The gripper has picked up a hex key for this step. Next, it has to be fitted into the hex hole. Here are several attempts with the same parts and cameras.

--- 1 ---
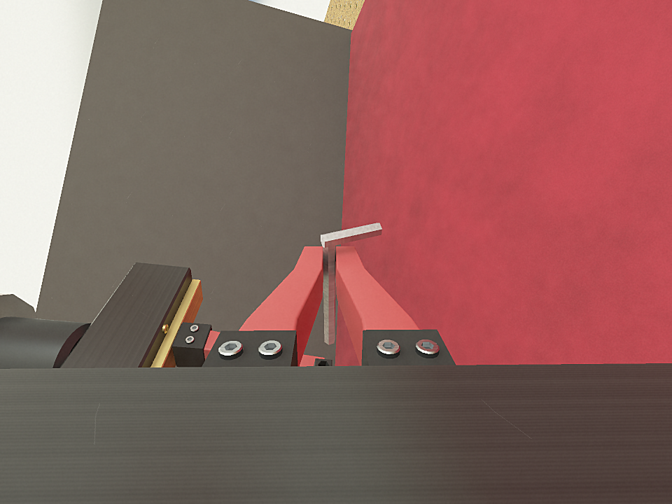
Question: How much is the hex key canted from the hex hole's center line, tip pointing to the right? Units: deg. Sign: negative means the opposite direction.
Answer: +9
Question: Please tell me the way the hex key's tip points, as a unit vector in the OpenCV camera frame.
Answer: [-0.01, 0.80, 0.61]

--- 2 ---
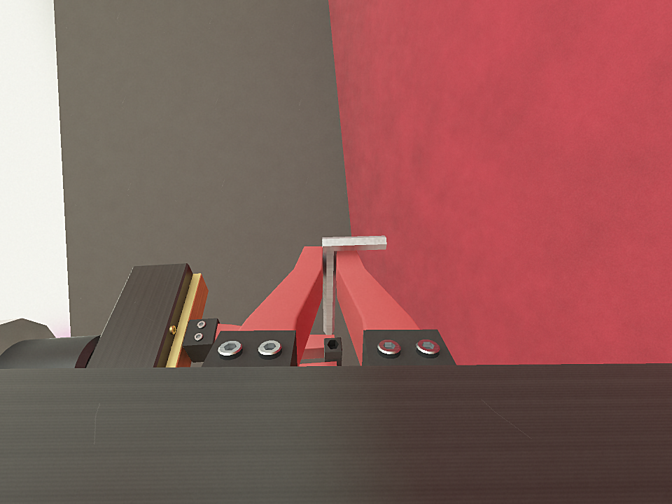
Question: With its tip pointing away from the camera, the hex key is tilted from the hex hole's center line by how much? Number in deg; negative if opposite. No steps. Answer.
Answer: 0
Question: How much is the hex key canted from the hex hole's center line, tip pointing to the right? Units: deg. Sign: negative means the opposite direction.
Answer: 0
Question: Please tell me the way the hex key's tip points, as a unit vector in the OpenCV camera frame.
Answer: [-0.02, 0.71, 0.70]

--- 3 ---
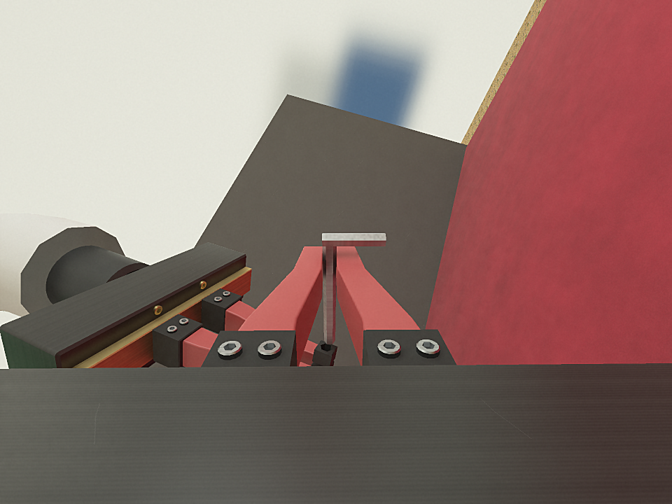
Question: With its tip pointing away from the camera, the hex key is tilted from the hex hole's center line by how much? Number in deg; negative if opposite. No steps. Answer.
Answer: +16
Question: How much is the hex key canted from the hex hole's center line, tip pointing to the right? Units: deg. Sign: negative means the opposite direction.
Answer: +8
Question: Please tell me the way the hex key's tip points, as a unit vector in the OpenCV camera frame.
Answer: [-0.01, 0.80, 0.61]

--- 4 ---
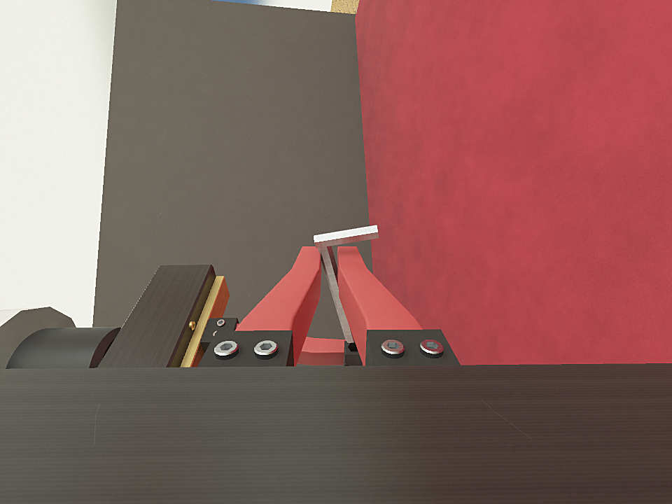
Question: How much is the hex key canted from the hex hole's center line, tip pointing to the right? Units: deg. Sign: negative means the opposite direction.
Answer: +12
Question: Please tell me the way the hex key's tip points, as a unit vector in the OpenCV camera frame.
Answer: [0.21, 0.78, 0.60]

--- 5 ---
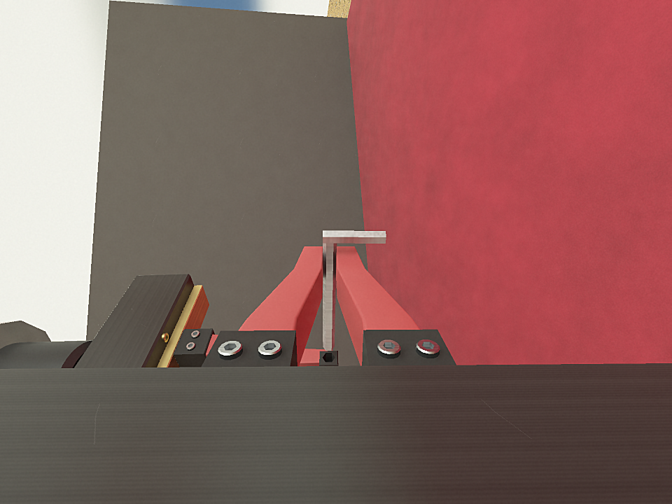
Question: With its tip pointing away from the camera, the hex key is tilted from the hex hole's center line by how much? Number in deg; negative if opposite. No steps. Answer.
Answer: -6
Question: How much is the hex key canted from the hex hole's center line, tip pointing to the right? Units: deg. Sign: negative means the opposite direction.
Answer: -2
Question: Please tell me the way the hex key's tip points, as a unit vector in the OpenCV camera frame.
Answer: [-0.02, 0.85, 0.53]

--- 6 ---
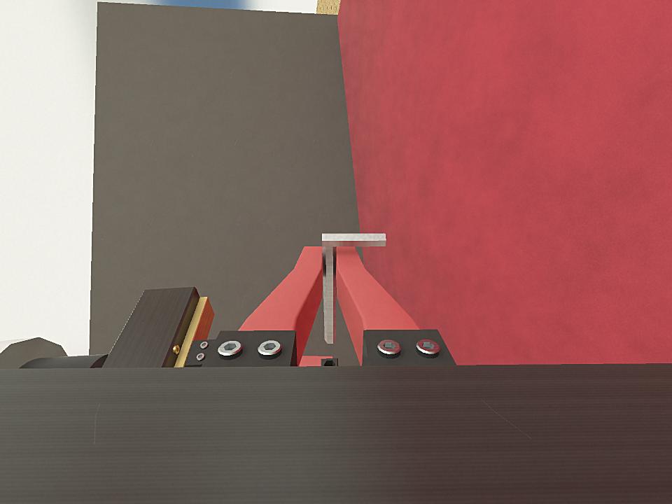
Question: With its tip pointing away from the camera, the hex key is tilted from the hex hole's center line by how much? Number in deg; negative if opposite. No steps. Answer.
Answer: -1
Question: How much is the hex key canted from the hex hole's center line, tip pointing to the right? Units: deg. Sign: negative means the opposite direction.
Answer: -1
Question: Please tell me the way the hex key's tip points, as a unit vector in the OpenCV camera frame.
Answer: [0.00, 0.79, 0.62]

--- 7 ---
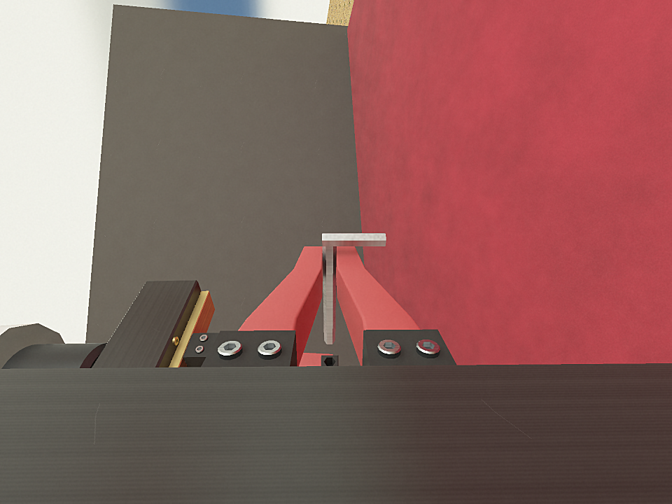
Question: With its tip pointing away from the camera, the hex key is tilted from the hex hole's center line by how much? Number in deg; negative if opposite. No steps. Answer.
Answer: 0
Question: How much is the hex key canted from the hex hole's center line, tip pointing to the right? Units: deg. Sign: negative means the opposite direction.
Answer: 0
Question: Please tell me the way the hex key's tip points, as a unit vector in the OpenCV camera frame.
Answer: [-0.01, 0.80, 0.61]

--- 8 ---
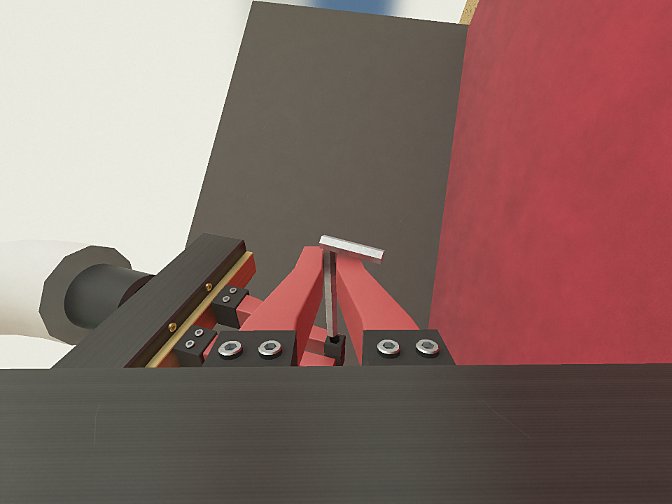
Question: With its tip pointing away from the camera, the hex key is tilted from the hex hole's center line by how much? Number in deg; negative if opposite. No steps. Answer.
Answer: +6
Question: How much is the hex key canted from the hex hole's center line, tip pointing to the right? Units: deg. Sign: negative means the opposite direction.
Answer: +1
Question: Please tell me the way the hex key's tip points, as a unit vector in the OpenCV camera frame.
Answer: [0.01, 0.73, 0.69]
